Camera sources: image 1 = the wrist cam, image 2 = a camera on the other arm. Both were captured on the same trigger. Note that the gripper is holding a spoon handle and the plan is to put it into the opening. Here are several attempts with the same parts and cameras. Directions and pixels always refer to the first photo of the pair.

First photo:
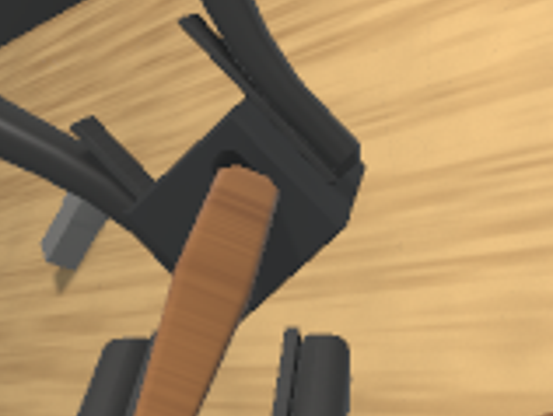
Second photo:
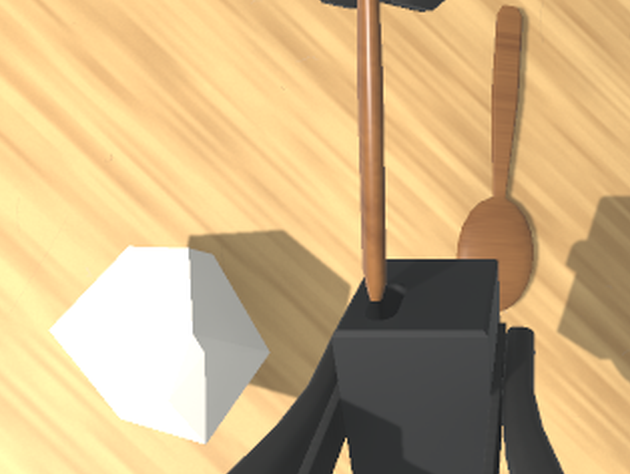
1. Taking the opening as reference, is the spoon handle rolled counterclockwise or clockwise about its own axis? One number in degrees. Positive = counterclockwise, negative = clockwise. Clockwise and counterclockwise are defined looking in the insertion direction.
+23
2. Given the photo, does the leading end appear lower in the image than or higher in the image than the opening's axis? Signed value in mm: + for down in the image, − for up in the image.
-1.4
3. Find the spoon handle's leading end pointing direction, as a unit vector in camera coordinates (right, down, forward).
[0.00, -0.31, 0.95]

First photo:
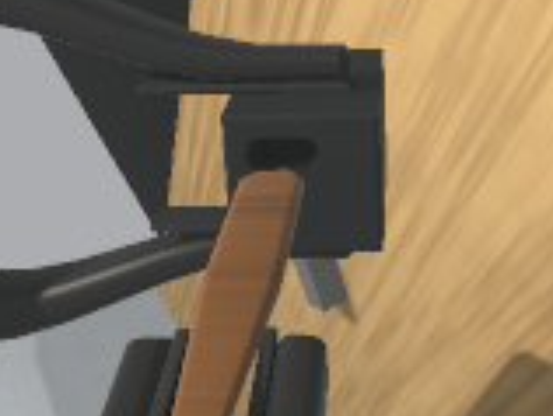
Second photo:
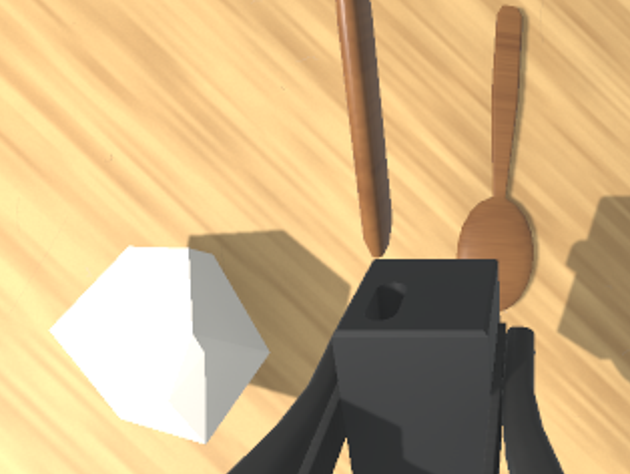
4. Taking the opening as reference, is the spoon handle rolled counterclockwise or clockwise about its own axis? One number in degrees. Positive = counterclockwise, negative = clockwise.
0
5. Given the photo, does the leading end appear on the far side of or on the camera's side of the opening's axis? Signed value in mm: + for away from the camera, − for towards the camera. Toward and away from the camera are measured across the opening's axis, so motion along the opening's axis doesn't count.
0.0
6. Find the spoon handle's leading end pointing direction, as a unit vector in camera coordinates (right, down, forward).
[0.00, -0.31, 0.95]
